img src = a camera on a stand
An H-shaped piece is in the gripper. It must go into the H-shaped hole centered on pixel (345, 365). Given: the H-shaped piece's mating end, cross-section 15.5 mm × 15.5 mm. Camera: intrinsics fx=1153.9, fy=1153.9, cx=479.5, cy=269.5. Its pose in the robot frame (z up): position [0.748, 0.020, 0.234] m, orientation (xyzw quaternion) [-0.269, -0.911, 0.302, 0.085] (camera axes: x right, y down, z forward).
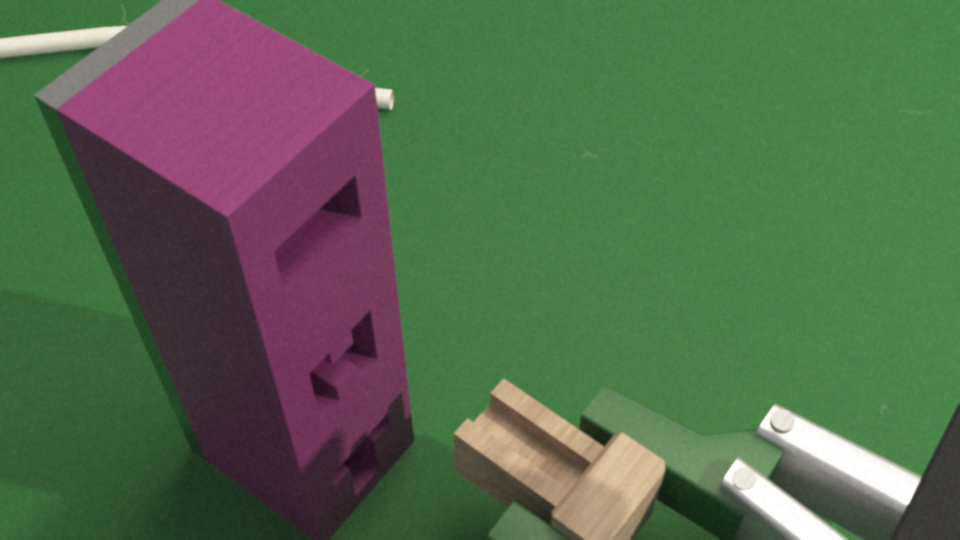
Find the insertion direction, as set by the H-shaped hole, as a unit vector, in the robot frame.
[0.36, -0.93, 0.00]

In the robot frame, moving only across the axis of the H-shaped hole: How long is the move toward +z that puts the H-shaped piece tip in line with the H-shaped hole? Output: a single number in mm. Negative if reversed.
22.2

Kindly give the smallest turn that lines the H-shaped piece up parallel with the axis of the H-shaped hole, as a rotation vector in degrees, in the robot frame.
[1, 0, 2]

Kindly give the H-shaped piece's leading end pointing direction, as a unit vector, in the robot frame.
[0.32, -0.95, 0.01]

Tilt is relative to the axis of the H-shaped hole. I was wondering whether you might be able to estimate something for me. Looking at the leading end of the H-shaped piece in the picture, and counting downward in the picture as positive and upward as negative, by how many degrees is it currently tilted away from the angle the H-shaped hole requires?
-2°

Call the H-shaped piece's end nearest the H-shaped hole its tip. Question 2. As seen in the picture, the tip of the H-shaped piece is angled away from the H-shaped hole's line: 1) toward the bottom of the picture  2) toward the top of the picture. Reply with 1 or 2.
2

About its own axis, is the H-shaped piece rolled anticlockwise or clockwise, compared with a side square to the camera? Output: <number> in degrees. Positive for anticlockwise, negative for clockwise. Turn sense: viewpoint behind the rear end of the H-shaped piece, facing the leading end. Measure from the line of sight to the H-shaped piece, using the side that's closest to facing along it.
-23

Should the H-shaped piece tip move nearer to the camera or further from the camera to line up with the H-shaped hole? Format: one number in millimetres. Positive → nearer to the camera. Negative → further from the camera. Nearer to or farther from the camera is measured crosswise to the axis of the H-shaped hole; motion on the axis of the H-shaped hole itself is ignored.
26.1

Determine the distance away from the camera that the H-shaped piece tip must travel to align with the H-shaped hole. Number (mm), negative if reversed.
-26.1
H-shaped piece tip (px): [479, 424]
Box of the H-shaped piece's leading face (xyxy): [453, 380, 503, 468]
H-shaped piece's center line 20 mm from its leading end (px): [560, 482]
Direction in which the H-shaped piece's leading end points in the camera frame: [-0.78, -0.50, 0.36]
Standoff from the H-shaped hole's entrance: 19.7 mm
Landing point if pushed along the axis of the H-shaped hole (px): [401, 374]
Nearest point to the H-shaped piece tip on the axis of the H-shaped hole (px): [429, 421]
